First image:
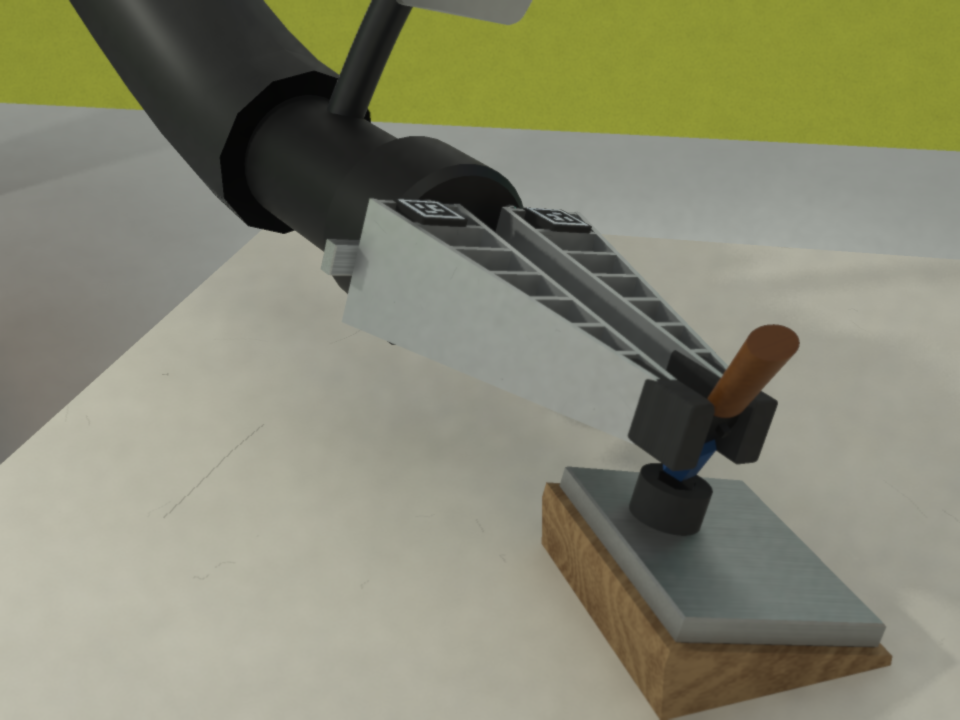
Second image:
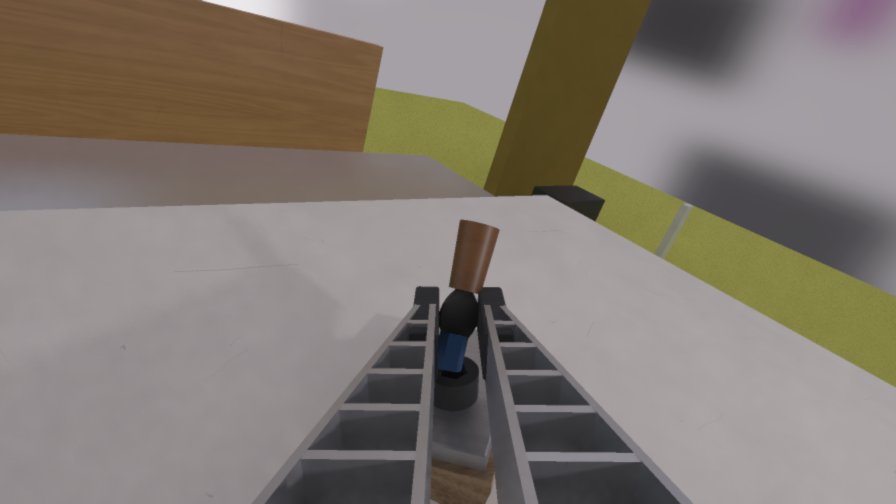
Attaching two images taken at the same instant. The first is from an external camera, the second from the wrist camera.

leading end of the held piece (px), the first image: (678, 464)
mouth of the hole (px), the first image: (676, 480)
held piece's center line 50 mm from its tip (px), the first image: (760, 358)
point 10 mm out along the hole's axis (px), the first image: (687, 448)
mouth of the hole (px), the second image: (452, 369)
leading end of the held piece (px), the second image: (446, 368)
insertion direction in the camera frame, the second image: [-0.01, 0.93, 0.37]
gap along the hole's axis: 3.0 mm
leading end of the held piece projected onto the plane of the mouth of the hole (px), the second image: (446, 374)
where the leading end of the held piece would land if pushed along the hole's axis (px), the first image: (674, 474)
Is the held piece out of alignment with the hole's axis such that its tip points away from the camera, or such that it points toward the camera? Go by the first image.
away
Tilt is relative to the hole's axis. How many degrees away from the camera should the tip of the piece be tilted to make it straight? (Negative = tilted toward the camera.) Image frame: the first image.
-28°
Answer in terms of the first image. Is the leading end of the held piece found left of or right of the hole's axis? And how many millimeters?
left, 1.0 mm
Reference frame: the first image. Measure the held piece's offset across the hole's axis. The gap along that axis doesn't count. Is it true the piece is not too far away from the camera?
No
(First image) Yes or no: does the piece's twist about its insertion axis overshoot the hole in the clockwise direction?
No
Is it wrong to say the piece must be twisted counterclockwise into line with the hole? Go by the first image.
Yes
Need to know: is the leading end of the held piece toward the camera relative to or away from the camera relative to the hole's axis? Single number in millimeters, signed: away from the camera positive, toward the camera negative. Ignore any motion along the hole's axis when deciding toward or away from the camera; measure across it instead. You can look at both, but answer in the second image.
-3.3
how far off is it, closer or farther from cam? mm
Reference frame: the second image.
closer, 3.3 mm
